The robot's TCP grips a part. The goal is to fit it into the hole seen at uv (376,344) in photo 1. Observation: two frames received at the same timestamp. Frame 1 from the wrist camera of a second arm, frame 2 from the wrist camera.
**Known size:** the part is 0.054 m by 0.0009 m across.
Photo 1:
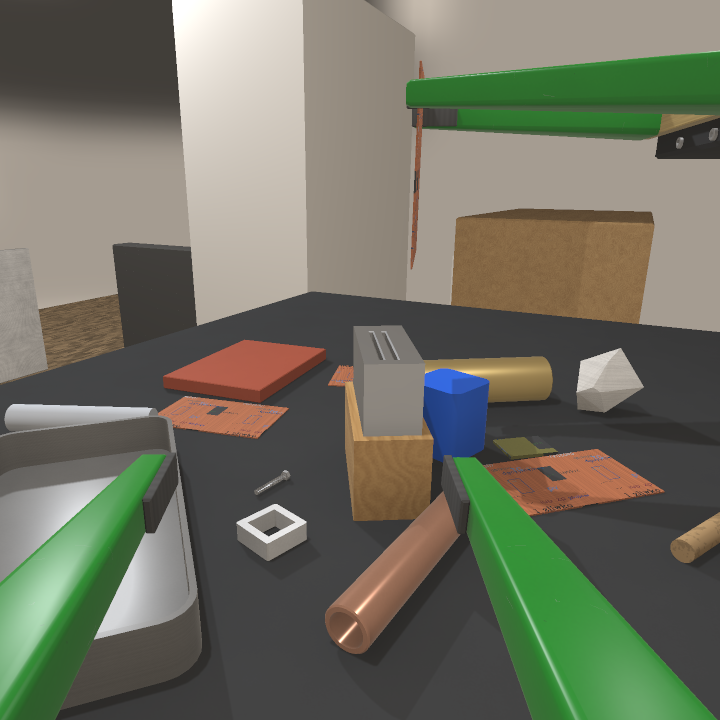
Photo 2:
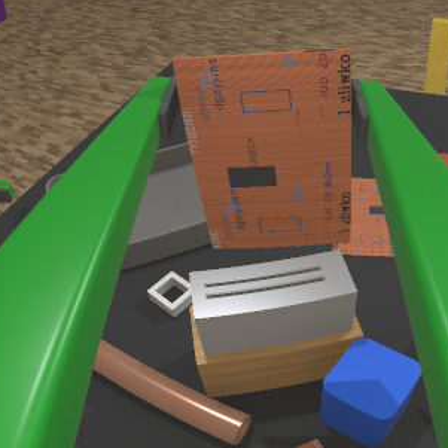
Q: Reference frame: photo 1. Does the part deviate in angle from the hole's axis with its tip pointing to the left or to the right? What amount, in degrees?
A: 0 deg
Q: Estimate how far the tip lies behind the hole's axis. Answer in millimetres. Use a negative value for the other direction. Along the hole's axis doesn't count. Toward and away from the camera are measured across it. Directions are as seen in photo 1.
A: 8
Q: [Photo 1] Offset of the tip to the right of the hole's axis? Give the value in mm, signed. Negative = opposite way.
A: 18
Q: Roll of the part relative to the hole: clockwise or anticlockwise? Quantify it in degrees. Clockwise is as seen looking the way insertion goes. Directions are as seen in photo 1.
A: 12 deg clockwise
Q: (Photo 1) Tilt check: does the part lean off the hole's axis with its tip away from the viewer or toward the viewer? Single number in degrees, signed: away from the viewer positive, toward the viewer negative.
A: 3
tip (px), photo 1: (413, 259)
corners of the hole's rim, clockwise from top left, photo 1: (369, 331), (372, 331), (383, 359), (380, 359)
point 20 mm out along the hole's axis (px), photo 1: (376, 306)
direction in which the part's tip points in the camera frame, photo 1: [-0.01, 0.94, 0.35]
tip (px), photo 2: (281, 246)
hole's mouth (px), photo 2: (263, 277)
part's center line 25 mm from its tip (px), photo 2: (276, 202)
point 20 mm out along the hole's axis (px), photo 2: (261, 251)
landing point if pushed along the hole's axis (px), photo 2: (283, 305)
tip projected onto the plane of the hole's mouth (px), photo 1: (410, 340)
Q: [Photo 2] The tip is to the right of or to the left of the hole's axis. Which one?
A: right
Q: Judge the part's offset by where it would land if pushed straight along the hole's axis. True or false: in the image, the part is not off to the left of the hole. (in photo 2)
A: True
